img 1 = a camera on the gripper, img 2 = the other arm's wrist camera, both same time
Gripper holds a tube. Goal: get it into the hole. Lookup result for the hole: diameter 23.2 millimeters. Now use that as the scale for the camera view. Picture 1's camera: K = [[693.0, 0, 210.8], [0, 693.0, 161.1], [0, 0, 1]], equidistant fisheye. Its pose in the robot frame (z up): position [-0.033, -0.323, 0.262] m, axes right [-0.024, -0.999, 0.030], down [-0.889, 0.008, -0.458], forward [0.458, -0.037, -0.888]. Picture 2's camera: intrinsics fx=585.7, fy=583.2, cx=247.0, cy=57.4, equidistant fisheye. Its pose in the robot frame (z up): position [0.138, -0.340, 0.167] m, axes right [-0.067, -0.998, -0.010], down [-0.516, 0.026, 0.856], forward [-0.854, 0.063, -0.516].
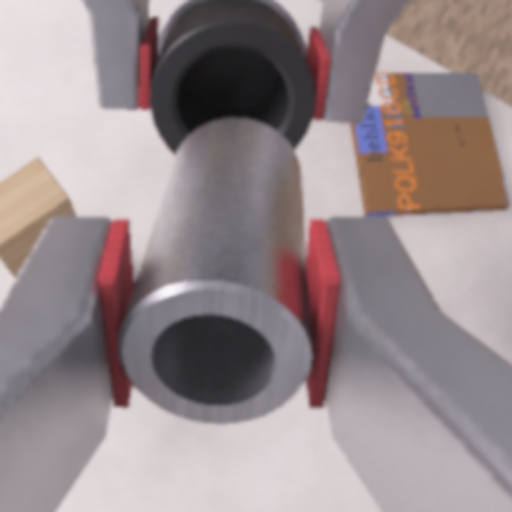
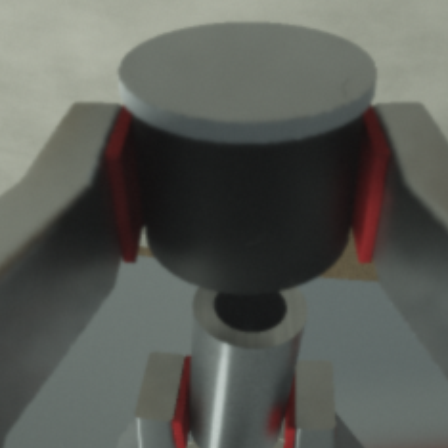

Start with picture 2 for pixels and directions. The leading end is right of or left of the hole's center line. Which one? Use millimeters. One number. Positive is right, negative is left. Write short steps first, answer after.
Leading end at (250, 305), hole at (247, 225)
Gap along the axis ≈ 24.8 mm
Pushed straight in, it lands at (250, 208)
Its miss has a component of 3.3 px right
Scale that way ≈ 5.83 px/mm
Offset = 3.3 / 5.83 = 0.6 mm
=> +0.6
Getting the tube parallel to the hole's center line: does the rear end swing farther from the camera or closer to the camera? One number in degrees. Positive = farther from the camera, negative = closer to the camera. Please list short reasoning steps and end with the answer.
Leading end at (250, 305)
30 mm back along its center line: (239, 389)
If it were straight, that would be at (250, 390)
The difference has a component of 0.9 px farther from the camera
At about 3.31 px/mm, that's 0.9 / 3.31 = 0.3 mm
Its rear end leans asin(0.3 / 30) = 1° that way, so its leading end points closer to the camera
=> -1
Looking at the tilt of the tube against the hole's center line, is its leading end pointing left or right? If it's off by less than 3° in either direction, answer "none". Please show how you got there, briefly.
Leading end at (250, 305)
30 mm back along its center line: (239, 389)
If it were straight, that would be at (250, 390)
The difference has a component of 10.2 px left
At about 4.32 px/mm, that's 10.2 / 4.32 = 2.4 mm
Its rear end leans asin(2.4 / 30) = 5° that way, so its leading end points right
=> right
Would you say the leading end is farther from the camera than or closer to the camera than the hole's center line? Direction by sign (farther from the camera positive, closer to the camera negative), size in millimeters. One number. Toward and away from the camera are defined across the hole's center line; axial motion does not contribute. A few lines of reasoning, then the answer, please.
Picture 2: leading end at (250, 305), hole at (247, 225)
Picture 1: leading end at (236, 178), hole at (232, 103)
Let g be the gap along the axis, d the offset away from picture 2's camera, and s the offset to the right in picture 2
s ≈ 0.6 mm
In picture 2 it looks 16.5 mm out along the axis: 0.79 g - 0.62 d = 16.5
In picture 1 it looks 13.3 mm out along the axis: 0.35 g + 0.93 d + 0.11 s = 13.3
Solving: g = 24.7 mm, d = 4.9 mm
=> +4.9
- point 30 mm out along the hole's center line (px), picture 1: (236, 166)
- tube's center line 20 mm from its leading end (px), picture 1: (229, 239)
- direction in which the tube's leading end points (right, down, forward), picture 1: [0.09, -0.43, 0.90]
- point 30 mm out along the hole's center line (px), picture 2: (247, 340)
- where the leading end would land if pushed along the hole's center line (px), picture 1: (233, 125)
